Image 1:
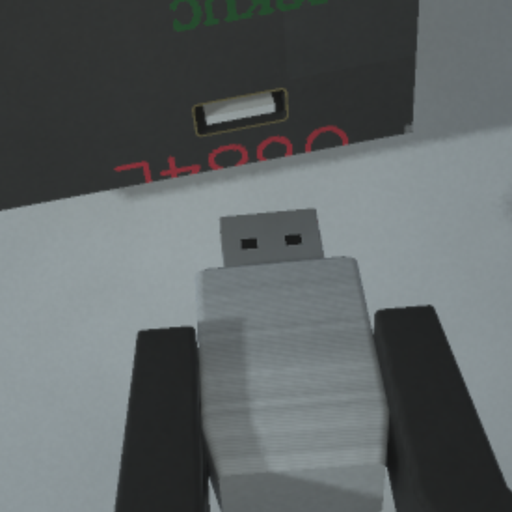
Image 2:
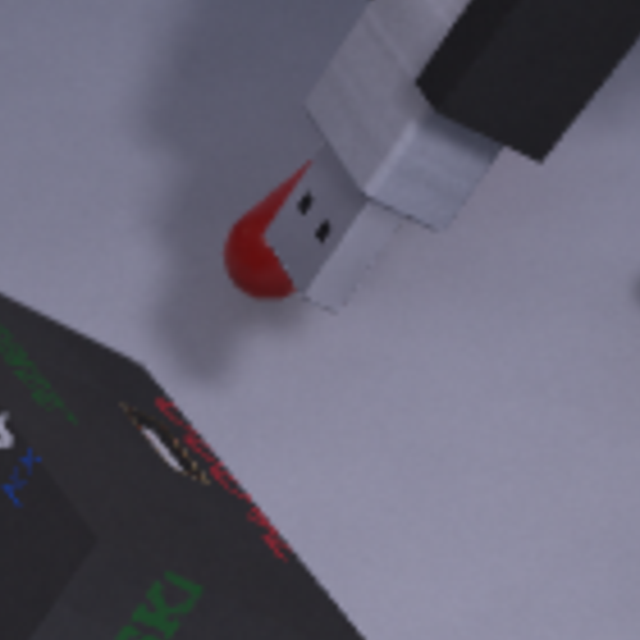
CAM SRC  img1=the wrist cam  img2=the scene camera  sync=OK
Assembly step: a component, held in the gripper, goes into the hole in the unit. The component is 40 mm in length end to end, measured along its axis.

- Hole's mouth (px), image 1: (240, 112)
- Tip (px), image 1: (267, 225)
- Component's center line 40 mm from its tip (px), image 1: (302, 492)
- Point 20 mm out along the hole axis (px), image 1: (267, 211)
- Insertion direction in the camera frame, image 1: [-0.12, -0.75, 0.65]
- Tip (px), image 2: (299, 275)
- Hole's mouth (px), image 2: (164, 443)
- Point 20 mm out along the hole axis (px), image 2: (282, 270)
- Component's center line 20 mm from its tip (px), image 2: (419, 99)
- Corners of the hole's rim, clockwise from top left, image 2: (121, 403), (159, 422), (208, 484), (169, 465)
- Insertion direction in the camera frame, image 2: [-0.54, 0.76, 0.36]
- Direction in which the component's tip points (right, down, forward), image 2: [-0.51, 0.72, 0.47]
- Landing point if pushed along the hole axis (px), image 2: (179, 450)
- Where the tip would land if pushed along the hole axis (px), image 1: (241, 123)

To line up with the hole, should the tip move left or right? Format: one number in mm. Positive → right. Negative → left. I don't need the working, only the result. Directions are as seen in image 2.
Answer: -2

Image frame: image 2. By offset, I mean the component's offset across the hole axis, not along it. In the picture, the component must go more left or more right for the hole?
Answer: More left

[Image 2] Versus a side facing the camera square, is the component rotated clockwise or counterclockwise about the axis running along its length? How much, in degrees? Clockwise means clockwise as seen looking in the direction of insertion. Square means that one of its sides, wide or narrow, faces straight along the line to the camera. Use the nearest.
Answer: Counterclockwise, 33°

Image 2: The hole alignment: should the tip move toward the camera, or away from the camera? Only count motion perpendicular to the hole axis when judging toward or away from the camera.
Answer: Toward

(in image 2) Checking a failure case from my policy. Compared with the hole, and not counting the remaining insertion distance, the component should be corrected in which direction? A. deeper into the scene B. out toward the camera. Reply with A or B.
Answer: B

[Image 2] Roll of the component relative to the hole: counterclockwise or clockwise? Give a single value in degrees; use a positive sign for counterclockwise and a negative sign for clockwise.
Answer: -2

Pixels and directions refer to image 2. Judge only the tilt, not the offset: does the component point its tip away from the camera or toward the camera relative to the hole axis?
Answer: Away

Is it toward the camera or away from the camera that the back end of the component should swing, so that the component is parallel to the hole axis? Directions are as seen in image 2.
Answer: Away
